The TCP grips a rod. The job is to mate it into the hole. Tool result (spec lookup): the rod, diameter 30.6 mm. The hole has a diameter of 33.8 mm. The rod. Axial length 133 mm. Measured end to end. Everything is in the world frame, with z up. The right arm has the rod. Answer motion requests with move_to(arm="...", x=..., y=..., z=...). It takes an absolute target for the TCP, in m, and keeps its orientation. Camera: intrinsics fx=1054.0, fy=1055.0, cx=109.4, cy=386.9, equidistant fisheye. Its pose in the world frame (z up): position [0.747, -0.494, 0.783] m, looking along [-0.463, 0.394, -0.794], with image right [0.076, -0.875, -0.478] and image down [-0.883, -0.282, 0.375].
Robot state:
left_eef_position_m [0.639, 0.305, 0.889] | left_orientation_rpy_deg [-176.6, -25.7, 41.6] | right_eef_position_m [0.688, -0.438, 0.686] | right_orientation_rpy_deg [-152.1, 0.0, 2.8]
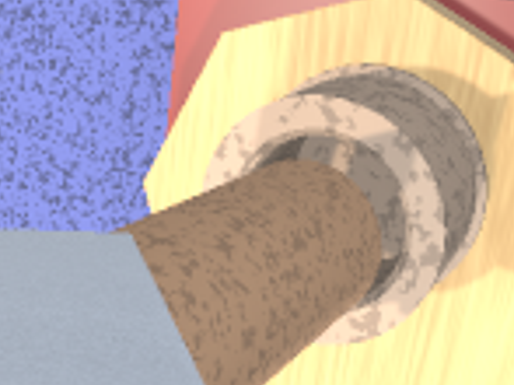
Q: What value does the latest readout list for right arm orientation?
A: [-152.1, 0.0, 2.8]
